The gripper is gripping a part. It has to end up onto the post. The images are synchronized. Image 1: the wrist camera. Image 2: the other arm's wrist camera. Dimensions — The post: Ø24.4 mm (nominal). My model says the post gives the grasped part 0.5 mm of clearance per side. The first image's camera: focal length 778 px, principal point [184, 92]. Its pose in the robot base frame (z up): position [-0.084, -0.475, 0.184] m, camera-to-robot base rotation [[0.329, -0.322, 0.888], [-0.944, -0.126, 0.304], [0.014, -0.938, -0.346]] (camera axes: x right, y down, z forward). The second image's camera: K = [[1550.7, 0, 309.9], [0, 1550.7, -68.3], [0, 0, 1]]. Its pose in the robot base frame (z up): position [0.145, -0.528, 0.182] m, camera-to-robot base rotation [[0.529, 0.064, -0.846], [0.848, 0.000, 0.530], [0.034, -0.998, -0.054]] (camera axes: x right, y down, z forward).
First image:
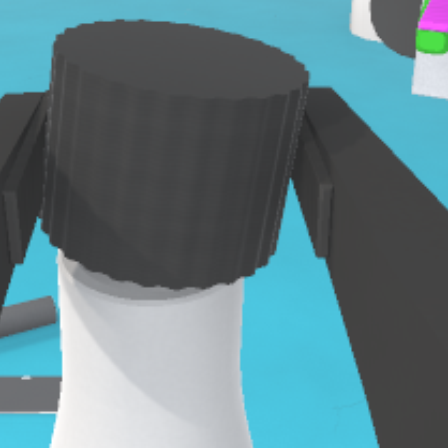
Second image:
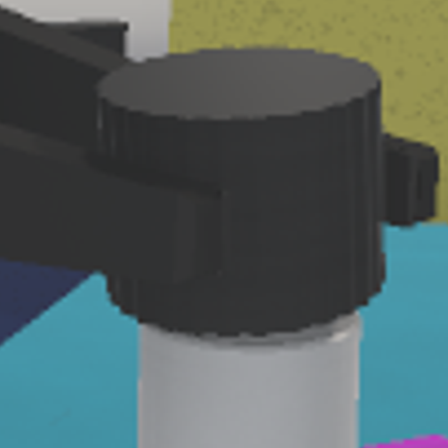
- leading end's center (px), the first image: [159, 221]
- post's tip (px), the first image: [151, 247]
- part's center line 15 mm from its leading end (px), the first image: [174, 113]
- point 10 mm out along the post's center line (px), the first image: [151, 178]
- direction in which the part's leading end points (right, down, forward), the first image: [-0.13, 0.94, 0.32]
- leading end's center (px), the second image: [246, 279]
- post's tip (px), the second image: [251, 311]
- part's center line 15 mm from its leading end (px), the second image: [241, 148]
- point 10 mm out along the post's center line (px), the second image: [254, 222]
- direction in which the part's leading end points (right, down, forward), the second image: [0.02, 0.99, 0.16]
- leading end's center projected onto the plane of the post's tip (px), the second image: [244, 313]
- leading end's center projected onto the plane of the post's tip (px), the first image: [159, 247]
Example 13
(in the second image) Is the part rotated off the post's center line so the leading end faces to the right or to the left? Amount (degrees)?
4° right
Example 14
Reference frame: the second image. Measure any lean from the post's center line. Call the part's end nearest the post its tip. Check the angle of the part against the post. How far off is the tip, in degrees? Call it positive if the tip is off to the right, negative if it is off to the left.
+4°
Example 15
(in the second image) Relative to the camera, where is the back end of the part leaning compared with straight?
Toward the camera
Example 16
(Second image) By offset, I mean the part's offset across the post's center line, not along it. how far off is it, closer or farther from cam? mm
closer, 0.7 mm
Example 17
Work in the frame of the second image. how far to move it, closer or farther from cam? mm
farther, 0.7 mm
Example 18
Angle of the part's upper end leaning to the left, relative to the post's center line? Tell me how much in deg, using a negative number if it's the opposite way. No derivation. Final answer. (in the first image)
-7
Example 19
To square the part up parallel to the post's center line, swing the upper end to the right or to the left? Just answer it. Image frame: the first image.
left
